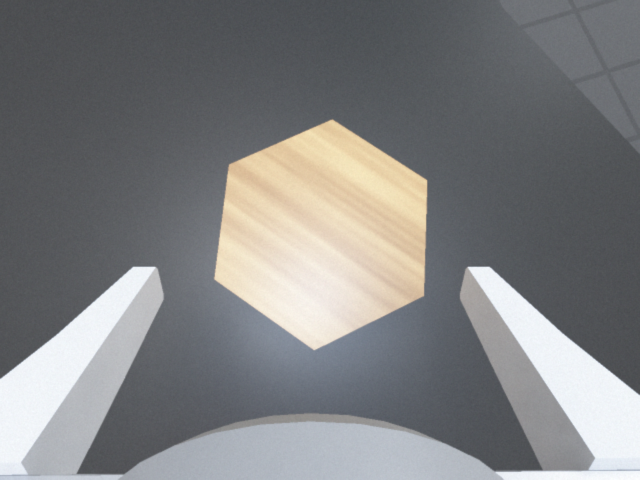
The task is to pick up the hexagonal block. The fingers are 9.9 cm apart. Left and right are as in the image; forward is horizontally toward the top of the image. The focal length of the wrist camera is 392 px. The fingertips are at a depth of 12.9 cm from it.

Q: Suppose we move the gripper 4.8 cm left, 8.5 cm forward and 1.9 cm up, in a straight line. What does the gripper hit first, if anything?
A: Nothing

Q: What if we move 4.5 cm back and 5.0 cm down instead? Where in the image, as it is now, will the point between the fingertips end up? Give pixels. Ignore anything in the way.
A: (312, 395)

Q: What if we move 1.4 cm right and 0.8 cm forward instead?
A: (354, 259)

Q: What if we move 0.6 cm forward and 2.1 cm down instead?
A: (312, 271)
